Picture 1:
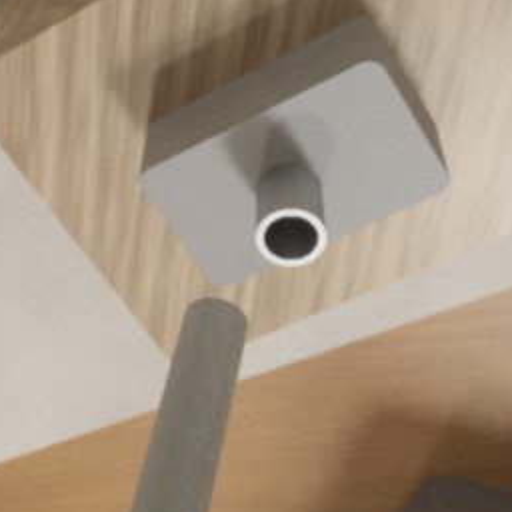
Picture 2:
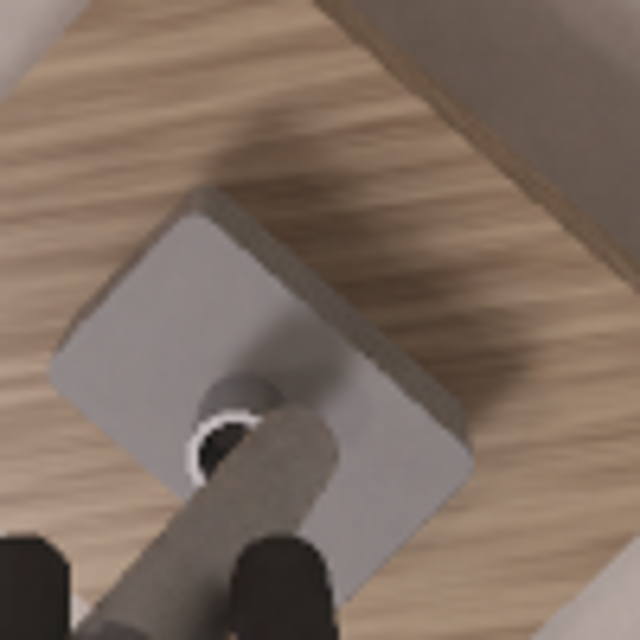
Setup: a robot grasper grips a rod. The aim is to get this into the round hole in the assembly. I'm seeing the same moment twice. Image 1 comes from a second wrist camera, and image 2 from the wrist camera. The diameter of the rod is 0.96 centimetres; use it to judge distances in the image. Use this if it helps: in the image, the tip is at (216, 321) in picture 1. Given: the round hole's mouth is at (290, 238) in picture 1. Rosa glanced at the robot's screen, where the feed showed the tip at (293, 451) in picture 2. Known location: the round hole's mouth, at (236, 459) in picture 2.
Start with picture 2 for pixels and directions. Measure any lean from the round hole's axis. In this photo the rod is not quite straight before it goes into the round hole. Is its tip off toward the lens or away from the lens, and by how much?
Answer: Away from the lens, 5°

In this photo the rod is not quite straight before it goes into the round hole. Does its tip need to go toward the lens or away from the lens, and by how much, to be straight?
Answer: Toward the lens, 5°
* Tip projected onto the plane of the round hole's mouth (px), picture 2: (303, 342)
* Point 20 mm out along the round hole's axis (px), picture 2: (226, 519)
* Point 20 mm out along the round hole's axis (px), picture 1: (293, 308)
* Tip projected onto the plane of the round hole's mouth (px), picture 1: (222, 177)

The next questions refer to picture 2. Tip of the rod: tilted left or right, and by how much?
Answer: Right by 9°
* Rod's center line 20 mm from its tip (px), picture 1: (190, 426)

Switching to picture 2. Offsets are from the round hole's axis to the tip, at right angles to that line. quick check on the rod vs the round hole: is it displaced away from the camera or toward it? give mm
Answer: toward the camera, 16.6 mm

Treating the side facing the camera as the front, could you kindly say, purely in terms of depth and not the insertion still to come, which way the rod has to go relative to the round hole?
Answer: Toward the back
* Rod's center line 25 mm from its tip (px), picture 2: (245, 514)
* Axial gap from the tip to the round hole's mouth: 39.2 mm
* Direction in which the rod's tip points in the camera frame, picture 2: [0.26, -0.04, 0.96]

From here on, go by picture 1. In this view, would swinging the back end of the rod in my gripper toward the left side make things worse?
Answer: Yes
